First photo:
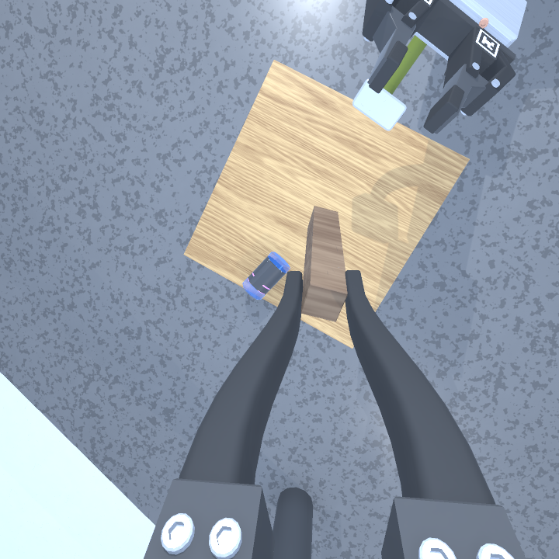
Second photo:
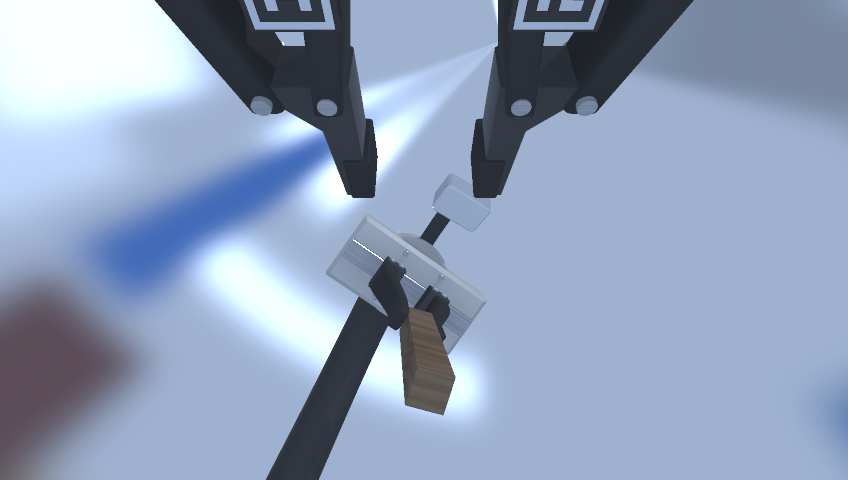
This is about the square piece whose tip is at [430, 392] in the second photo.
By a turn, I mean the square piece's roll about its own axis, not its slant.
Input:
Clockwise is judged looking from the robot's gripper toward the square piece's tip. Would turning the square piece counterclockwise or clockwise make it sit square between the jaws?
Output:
counterclockwise
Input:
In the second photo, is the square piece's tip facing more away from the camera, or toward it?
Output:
toward
